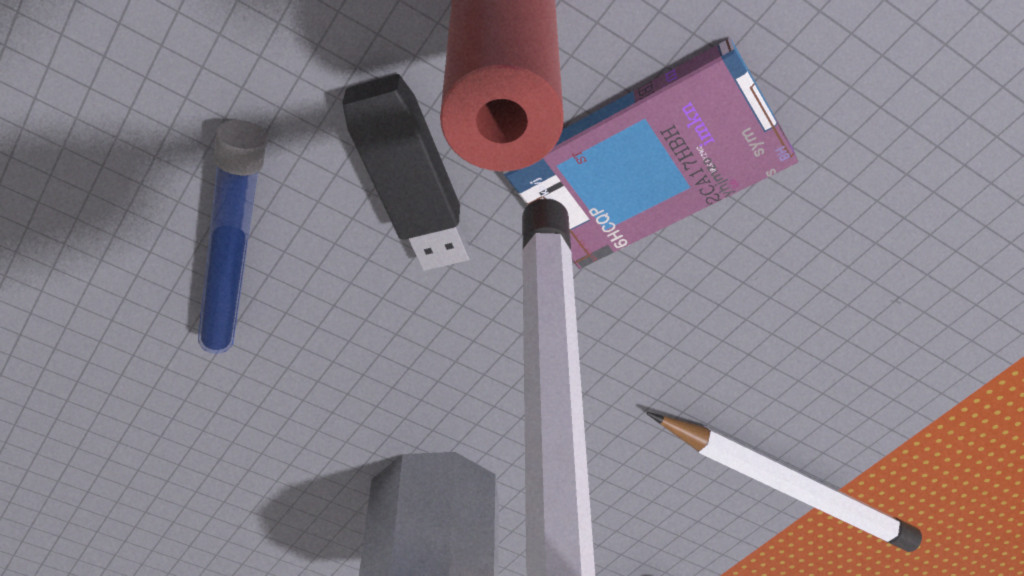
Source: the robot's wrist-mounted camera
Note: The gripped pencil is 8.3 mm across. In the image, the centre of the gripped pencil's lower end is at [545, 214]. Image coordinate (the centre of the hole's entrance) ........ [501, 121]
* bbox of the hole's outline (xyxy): [476, 98, 527, 143]
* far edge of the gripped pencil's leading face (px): [545, 228]
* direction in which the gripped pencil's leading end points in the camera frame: [0.00, -0.62, 0.78]
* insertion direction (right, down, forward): [0.00, -0.65, 0.76]
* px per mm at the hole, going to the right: 5.9
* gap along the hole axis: 0.21 cm
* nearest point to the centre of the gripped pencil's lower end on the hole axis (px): [501, 128]
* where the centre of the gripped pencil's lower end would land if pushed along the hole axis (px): [544, 207]
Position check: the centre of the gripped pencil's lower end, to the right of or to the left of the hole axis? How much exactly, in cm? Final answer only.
0.73 cm right
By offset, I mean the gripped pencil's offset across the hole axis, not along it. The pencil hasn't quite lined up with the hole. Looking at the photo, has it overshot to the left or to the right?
It has overshot to the right.
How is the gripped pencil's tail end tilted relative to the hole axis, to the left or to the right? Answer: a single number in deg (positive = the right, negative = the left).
0
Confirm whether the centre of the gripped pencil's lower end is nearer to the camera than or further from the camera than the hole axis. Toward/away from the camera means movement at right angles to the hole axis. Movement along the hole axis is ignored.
further
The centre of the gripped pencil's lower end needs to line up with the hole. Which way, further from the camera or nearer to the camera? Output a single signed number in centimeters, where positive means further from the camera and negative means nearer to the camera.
-1.81
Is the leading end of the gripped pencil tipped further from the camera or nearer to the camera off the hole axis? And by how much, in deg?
2° further
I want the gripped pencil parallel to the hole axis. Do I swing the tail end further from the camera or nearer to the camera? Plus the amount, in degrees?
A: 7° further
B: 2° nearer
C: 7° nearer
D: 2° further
D
